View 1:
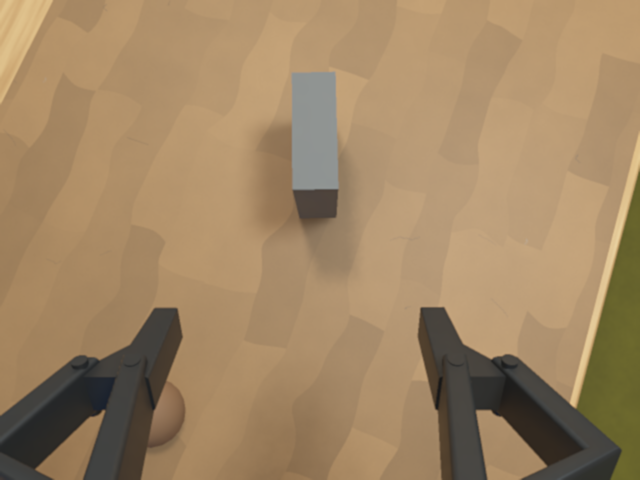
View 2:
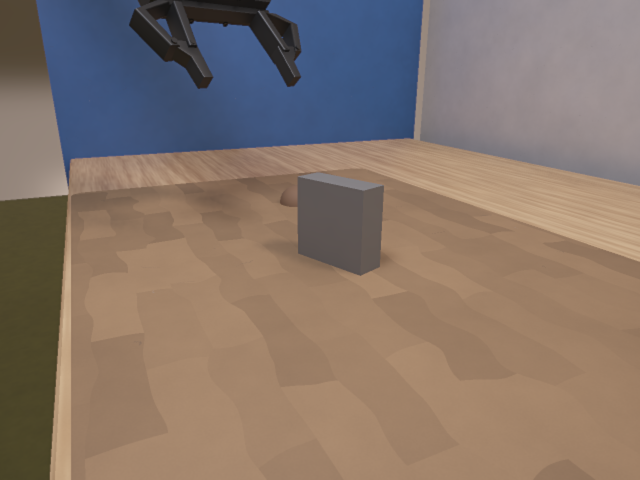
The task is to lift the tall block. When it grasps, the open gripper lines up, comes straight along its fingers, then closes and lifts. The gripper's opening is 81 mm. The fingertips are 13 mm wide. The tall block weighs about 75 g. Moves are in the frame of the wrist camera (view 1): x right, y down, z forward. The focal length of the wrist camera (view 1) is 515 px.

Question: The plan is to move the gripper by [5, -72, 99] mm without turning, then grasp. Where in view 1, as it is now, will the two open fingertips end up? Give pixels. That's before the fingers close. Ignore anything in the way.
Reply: [239, 158] and [392, 156]

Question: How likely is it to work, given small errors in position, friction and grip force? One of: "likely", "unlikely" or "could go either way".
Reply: likely

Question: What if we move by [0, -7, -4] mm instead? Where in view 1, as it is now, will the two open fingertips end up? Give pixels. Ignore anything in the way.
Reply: [177, 302] and [420, 302]

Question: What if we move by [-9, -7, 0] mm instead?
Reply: [153, 302] and [391, 301]

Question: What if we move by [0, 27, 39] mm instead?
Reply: [205, 373] and [400, 373]

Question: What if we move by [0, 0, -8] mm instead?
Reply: [174, 327] and [423, 326]
